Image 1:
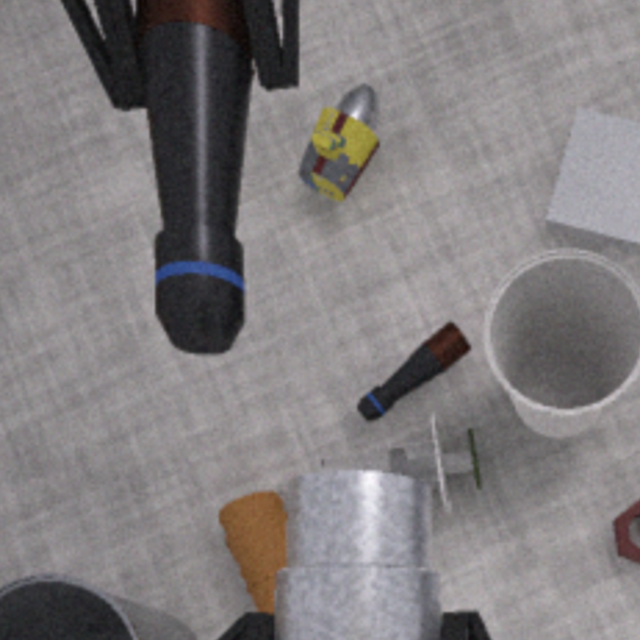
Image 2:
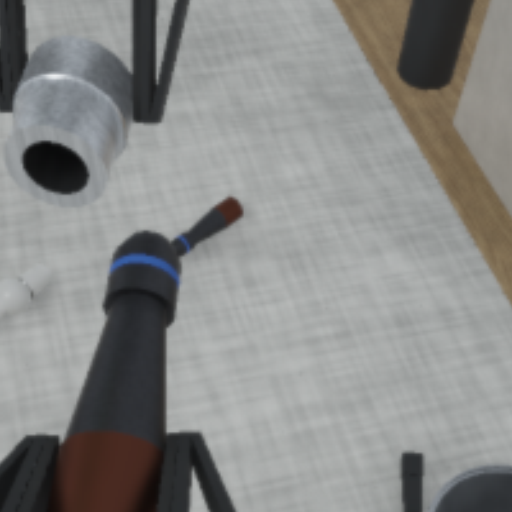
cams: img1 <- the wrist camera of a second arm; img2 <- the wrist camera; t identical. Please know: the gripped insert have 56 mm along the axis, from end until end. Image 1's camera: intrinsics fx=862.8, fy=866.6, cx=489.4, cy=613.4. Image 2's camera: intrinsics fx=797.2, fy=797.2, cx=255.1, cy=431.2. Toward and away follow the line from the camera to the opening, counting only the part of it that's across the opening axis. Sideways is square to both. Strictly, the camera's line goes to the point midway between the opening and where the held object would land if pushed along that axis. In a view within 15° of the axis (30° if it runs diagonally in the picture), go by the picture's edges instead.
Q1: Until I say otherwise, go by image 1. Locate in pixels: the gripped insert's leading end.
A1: x=201, y=343

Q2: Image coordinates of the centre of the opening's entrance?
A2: x=360, y=488

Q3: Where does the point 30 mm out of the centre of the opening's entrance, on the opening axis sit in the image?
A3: x=361, y=276

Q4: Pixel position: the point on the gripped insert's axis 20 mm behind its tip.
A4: x=199, y=203

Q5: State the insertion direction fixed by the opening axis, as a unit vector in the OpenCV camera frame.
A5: [0.01, 1.00, -0.08]

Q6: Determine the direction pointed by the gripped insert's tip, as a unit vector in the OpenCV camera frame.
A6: [0.05, 0.99, -0.09]

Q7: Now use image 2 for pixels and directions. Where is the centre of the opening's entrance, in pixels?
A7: x=55, y=168

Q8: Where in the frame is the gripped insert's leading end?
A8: x=150, y=247

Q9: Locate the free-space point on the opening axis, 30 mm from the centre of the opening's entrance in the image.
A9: x=14, y=292

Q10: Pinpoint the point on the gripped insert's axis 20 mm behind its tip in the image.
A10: x=133, y=342

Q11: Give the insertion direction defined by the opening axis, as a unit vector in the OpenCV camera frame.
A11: [0.10, -0.86, 0.51]

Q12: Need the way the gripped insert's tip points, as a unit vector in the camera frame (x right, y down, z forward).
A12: [0.06, -0.87, 0.50]

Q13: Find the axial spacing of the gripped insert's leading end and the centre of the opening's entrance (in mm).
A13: 20

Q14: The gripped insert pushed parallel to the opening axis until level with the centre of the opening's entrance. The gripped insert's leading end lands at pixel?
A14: x=168, y=168

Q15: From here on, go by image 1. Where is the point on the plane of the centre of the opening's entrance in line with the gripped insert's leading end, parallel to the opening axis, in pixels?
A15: x=198, y=485

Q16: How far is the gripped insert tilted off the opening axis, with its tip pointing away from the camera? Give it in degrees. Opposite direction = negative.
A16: -1

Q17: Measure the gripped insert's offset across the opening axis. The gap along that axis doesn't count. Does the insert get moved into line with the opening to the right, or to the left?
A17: right

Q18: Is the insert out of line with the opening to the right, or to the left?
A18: left

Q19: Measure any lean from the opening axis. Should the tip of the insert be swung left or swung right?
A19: It should be swung left.

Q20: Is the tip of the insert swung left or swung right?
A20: It's swung right.
